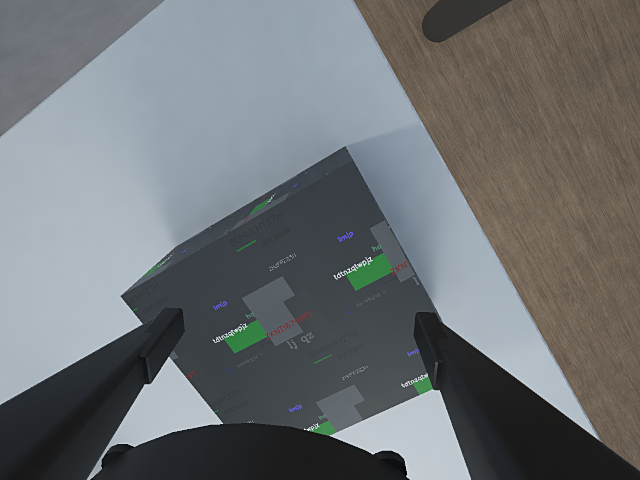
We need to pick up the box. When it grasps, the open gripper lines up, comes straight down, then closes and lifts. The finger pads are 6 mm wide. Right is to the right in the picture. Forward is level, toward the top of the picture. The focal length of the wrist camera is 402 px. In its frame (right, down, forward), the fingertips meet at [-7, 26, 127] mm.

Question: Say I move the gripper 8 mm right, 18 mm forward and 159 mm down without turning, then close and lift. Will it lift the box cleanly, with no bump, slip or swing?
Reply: No

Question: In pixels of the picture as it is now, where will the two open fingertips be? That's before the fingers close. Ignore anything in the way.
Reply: [274, 179] and [381, 180]
